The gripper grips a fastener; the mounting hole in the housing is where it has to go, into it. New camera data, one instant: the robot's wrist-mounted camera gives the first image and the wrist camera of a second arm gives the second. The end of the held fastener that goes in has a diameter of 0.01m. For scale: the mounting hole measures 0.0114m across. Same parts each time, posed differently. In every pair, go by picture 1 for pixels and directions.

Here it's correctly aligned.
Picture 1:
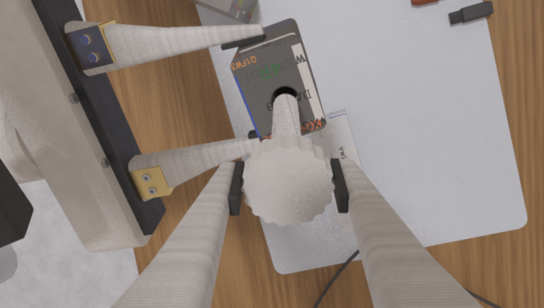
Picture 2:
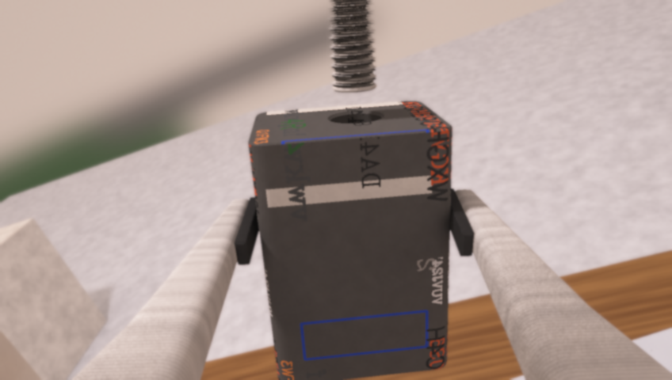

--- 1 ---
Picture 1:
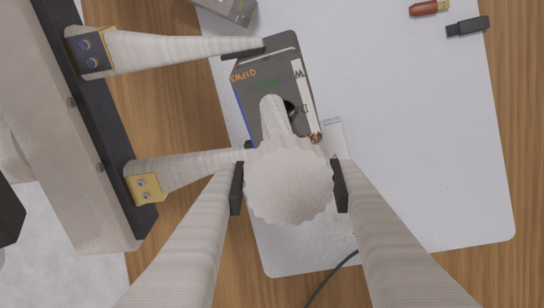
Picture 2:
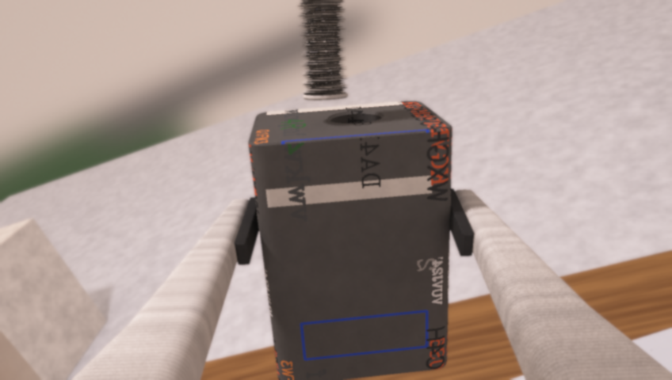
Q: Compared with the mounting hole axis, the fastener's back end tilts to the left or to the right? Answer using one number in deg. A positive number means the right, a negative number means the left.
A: 5
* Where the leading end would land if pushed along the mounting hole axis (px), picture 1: (271, 101)
